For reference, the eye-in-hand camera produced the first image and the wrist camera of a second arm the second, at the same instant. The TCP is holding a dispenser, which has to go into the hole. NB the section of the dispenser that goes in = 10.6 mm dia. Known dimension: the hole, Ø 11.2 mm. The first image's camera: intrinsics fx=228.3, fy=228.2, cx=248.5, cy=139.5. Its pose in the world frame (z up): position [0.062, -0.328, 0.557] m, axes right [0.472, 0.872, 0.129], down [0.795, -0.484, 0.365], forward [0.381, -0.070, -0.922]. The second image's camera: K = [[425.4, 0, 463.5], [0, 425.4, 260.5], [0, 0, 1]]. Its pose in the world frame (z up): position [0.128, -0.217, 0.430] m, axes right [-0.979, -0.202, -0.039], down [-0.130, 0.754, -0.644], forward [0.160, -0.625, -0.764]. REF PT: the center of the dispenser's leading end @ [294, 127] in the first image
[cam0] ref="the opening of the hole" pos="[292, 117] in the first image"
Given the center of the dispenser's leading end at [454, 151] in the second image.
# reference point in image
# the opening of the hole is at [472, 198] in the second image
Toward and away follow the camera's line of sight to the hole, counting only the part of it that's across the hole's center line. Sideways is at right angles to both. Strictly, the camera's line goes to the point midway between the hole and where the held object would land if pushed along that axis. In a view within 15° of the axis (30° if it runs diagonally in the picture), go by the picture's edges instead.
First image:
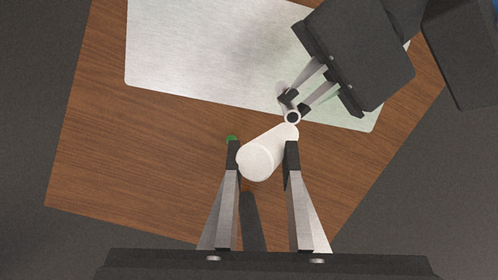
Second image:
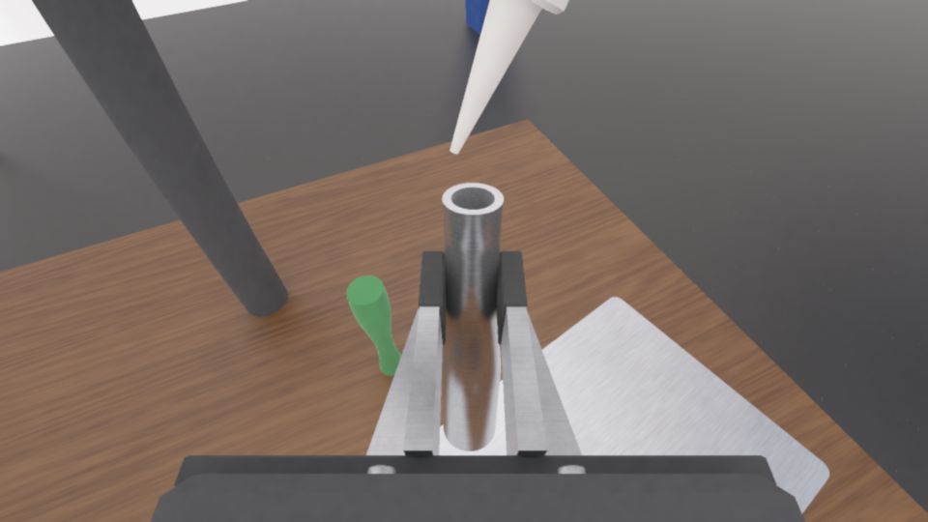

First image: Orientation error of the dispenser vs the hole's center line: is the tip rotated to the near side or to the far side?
Far side
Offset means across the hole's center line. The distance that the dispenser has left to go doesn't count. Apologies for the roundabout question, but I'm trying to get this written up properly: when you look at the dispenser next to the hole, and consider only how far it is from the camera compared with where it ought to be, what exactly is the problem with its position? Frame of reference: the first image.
It's too far from the camera
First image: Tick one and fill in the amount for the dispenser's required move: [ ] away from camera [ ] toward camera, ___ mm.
Toward camera, 5.4 mm
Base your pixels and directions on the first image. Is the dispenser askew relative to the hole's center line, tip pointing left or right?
Right
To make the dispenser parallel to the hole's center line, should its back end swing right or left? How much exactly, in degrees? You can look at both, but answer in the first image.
Right, 12 deg
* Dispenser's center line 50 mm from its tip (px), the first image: [282, 138]
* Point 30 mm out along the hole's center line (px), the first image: [297, 130]
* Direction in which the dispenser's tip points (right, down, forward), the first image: [0.35, -0.20, 0.91]
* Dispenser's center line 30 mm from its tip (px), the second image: [508, 20]
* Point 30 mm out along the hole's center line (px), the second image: [474, 72]
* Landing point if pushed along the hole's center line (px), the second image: [454, 191]
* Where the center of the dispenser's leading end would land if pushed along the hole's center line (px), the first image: [292, 123]
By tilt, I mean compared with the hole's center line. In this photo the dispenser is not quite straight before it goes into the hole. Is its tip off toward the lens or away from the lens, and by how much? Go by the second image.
Toward the lens, 6°
